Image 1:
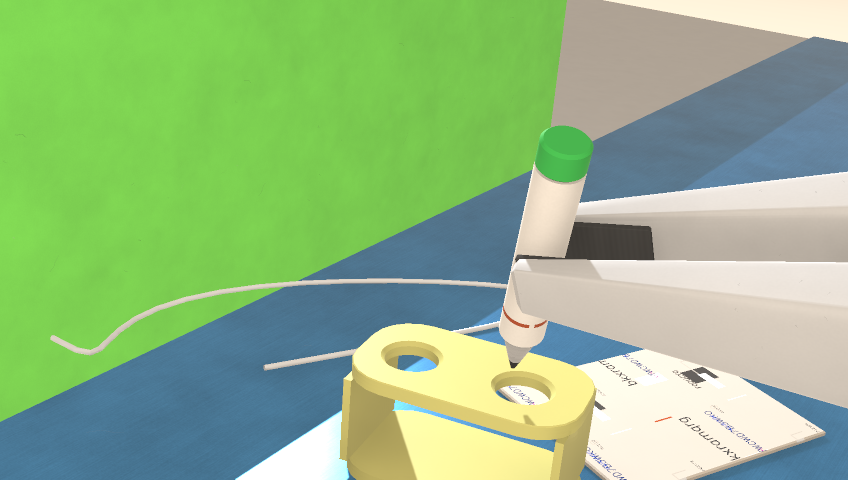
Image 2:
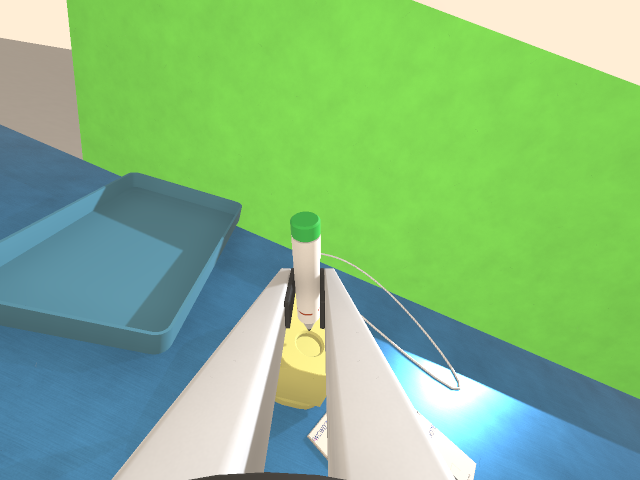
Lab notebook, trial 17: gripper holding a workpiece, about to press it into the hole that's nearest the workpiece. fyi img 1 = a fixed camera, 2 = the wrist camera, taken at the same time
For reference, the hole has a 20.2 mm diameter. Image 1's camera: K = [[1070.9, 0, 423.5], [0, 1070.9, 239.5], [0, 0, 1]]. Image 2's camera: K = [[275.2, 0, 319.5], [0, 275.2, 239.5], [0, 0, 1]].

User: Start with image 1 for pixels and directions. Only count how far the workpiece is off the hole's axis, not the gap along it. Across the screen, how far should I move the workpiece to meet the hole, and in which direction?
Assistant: 5 mm to the right
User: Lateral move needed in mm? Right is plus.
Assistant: 5 mm
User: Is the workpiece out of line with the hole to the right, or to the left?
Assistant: left
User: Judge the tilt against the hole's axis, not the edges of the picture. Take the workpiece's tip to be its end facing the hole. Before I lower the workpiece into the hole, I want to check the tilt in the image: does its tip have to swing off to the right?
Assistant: Yes
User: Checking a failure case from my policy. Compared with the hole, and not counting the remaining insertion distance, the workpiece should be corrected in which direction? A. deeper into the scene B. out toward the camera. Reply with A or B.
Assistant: A
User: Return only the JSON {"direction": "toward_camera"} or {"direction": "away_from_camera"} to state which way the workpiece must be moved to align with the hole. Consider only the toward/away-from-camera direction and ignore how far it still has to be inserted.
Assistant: {"direction": "away_from_camera"}
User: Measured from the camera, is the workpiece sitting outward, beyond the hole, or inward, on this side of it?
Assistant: Inward
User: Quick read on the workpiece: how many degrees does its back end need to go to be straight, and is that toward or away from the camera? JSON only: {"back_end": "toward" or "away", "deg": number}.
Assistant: {"back_end": "away", "deg": 20}
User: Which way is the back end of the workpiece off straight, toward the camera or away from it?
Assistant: Toward the camera, by 20°.
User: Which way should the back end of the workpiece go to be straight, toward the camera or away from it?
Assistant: Away from the camera, by 20°.
